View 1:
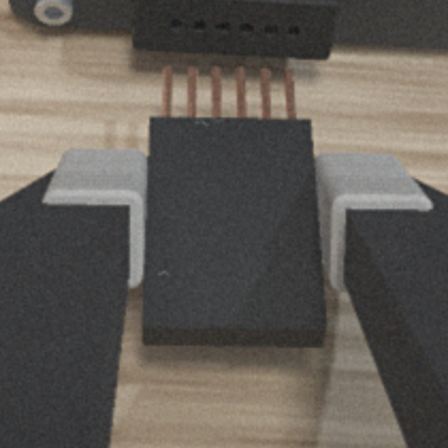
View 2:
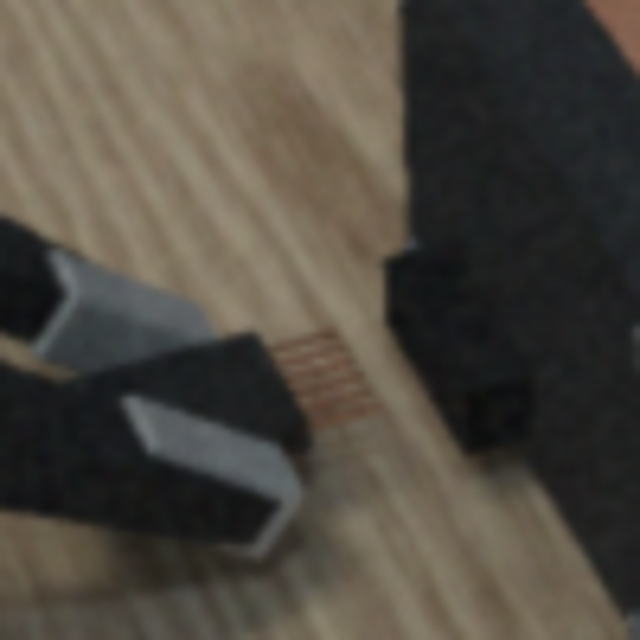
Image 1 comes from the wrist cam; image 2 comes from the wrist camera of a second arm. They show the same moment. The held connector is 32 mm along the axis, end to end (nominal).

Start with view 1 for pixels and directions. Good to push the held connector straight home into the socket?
No. Turn the held connector 3 degrees clockwise, as seen from its back end. Move the held connector 1 mm to the right. Then push it straight in.
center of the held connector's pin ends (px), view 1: (228, 70)
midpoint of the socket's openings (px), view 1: (235, 28)
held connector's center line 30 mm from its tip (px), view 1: (233, 316)
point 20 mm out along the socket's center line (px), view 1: (239, 174)
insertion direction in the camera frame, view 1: [0.01, -0.72, 0.69]
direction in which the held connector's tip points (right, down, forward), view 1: [0.01, -0.72, 0.69]
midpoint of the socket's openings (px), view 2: (421, 356)
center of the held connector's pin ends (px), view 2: (359, 367)
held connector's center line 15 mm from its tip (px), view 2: (215, 407)
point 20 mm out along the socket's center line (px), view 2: (230, 409)
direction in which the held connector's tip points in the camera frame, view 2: [0.93, -0.28, 0.24]
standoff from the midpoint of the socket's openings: 6 mm
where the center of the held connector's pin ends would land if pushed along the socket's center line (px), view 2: (418, 351)
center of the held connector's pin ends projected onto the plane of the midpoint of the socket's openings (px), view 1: (227, 27)
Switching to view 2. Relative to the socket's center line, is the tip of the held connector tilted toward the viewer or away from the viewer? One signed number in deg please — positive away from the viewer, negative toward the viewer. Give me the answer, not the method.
0
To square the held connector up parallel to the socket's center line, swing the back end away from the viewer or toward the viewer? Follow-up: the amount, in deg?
0 degrees
